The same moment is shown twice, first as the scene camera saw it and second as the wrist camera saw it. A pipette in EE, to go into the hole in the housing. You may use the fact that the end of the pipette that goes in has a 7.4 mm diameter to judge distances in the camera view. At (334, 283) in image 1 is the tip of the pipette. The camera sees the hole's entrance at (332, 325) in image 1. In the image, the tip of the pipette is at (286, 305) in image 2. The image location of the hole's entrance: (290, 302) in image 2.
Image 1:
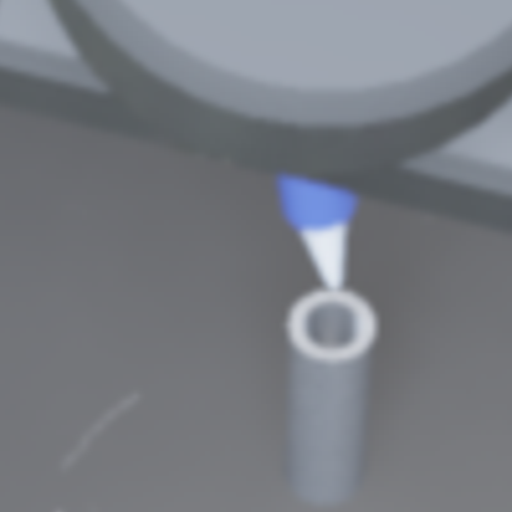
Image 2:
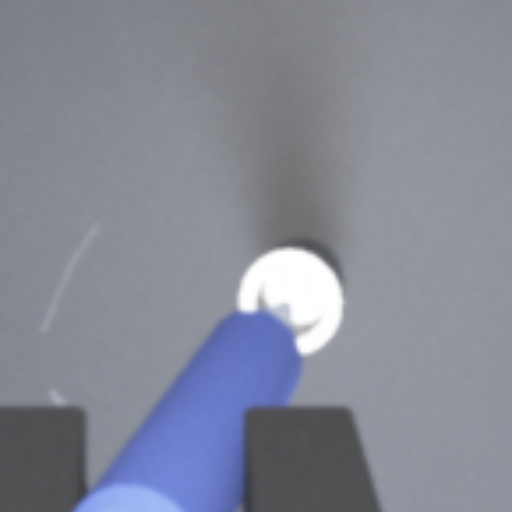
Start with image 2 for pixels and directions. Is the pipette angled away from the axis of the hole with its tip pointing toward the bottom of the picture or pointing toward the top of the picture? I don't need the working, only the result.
Up
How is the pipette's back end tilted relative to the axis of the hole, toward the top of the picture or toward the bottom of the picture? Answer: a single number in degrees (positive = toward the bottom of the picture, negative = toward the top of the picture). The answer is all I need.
8
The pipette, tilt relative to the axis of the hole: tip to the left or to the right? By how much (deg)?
Right, 5°
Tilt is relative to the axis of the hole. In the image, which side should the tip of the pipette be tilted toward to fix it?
Left
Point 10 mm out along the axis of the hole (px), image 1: (334, 283)
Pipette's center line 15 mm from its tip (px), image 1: (324, 229)
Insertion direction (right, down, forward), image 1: [-0.07, 0.66, 0.75]
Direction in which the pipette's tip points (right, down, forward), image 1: [0.04, 0.56, 0.82]
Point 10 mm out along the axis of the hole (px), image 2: (286, 309)
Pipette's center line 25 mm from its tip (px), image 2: (250, 364)
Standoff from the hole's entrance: 9.4 mm
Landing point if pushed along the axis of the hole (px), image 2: (290, 299)
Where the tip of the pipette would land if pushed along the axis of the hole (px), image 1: (332, 323)
